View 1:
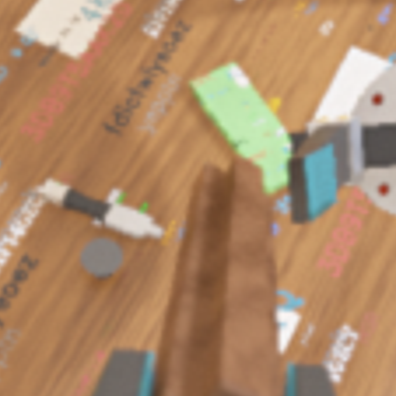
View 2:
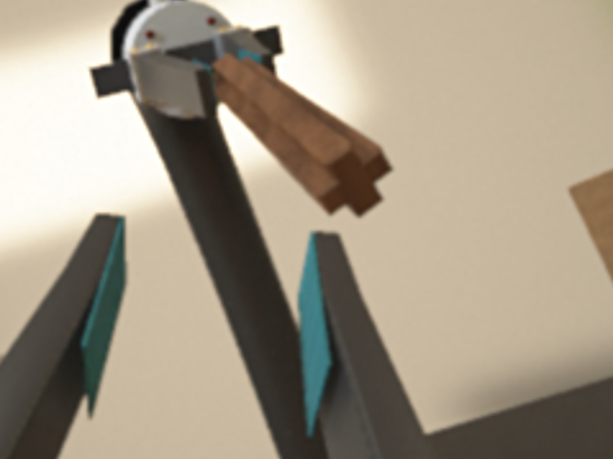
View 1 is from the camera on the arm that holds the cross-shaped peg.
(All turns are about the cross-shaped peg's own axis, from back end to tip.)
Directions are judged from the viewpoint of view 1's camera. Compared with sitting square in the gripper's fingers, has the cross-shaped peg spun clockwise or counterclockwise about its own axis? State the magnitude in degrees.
24 degrees clockwise

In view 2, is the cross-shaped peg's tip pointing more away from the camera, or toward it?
toward

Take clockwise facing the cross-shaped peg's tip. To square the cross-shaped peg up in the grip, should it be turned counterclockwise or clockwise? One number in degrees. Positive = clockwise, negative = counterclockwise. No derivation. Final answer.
24

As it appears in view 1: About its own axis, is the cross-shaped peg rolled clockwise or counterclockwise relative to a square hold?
clockwise
